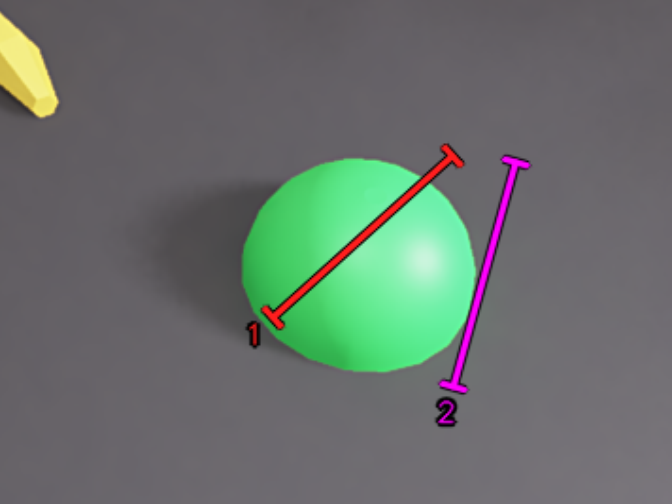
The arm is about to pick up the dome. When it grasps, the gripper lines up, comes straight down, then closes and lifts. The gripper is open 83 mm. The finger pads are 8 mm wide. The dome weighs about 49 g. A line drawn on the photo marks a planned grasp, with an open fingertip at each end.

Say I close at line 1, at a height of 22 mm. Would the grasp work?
No.
